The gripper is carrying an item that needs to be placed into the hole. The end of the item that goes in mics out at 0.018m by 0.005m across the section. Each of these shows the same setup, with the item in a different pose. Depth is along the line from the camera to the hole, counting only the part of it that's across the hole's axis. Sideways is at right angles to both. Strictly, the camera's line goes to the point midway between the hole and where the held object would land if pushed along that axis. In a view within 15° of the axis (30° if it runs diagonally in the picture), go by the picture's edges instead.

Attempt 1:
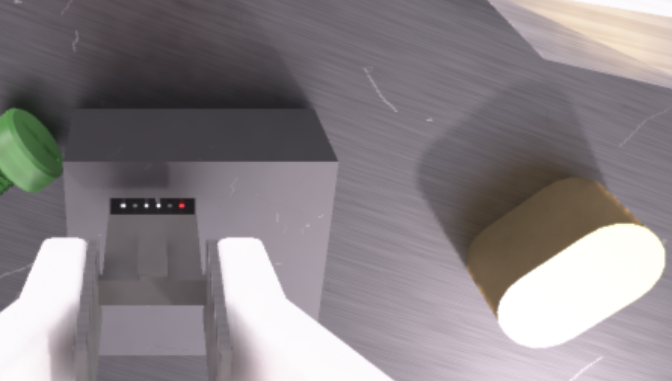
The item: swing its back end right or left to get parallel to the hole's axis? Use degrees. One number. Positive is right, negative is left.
0.0

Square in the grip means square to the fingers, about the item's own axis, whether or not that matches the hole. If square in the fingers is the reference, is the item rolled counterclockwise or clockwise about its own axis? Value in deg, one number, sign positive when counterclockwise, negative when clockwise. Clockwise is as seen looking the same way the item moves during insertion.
0.0

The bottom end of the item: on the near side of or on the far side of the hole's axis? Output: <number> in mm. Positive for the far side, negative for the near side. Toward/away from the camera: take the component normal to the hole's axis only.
0.0

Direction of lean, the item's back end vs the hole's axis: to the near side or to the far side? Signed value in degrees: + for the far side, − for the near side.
0.0
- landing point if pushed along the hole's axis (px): (152, 208)

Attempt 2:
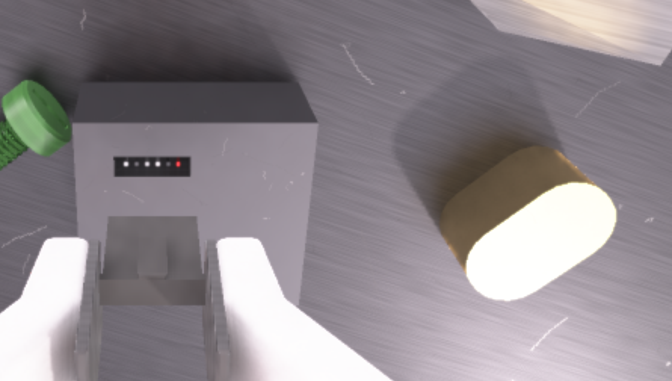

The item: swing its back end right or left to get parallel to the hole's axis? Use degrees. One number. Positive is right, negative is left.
0.0

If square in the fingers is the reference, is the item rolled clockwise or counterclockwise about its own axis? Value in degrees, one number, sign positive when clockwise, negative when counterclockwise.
0.0

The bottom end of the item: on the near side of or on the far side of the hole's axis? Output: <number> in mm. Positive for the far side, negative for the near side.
0.0

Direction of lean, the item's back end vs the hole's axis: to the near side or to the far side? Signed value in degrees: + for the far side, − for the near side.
0.0
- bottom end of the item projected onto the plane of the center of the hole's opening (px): (152, 166)

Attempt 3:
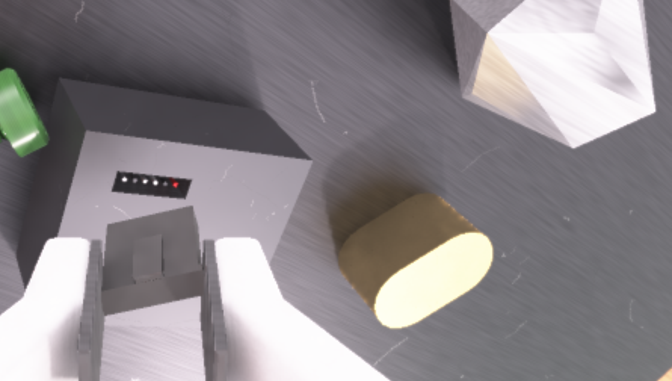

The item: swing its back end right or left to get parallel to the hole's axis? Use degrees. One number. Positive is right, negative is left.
+14.2

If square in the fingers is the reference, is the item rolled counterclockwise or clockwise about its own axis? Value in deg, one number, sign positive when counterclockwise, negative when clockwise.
+14.5

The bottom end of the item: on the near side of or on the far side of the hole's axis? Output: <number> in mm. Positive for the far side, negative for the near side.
-2.6

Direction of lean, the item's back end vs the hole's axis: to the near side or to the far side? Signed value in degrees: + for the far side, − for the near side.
-10.7
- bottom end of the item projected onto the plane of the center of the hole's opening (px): (131, 186)

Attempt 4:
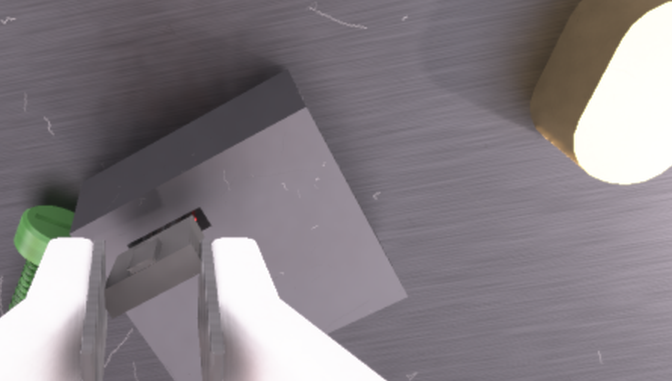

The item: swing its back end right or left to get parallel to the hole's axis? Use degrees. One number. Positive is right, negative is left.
+3.6

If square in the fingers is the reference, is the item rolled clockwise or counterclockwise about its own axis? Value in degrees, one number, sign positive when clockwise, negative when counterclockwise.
-30.0

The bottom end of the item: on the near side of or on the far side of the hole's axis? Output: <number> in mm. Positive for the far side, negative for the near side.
-0.9

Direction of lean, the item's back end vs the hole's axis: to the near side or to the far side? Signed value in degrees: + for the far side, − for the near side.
-12.3
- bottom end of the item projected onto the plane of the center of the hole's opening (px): (161, 231)

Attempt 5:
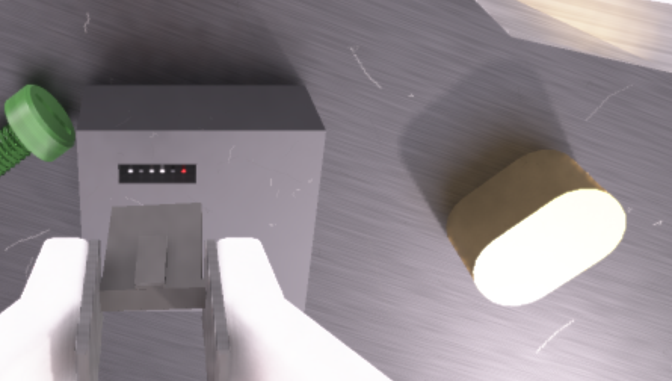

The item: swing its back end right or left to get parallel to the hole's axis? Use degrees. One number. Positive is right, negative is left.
+3.0

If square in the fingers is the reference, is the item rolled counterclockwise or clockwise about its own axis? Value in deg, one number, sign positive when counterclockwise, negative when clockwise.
+5.9

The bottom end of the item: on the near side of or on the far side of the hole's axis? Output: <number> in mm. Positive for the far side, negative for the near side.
-4.4

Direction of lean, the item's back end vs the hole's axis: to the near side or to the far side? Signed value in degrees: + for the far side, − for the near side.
+10.3
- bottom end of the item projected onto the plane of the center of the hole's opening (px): (156, 157)

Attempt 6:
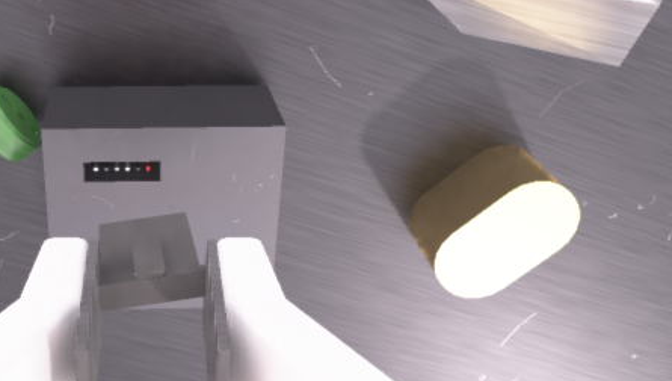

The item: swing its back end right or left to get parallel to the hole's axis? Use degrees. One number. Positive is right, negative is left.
-3.0

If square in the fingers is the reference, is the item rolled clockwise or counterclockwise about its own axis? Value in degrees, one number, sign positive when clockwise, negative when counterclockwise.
-6.8

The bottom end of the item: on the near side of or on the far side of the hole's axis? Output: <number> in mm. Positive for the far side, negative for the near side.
-0.7

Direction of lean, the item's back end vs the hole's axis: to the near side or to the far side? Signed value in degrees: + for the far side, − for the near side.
-2.0
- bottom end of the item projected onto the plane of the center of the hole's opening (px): (141, 168)

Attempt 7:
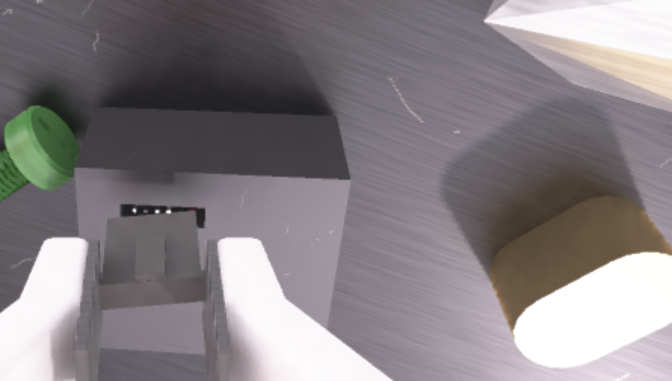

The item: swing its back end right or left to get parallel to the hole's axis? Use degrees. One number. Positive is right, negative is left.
-4.7

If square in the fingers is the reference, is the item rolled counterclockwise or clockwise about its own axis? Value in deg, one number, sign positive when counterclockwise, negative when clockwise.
+6.0

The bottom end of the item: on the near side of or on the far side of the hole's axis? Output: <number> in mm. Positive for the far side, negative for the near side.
-2.3

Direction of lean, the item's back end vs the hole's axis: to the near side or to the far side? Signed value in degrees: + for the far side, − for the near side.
-4.8
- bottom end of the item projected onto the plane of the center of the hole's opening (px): (155, 206)

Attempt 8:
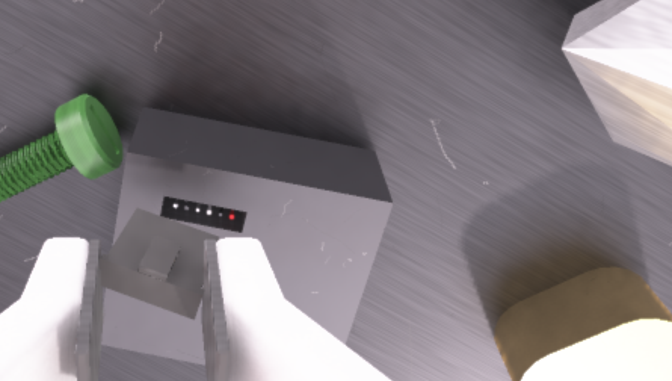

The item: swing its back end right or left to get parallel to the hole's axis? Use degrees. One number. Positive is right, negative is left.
+7.3

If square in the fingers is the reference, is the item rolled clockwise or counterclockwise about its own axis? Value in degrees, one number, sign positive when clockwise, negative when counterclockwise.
+15.0

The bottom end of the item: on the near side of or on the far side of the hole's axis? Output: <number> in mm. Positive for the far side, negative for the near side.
-0.2

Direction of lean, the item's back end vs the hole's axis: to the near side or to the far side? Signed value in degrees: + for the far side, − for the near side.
-2.0
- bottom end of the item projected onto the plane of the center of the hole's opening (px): (179, 210)
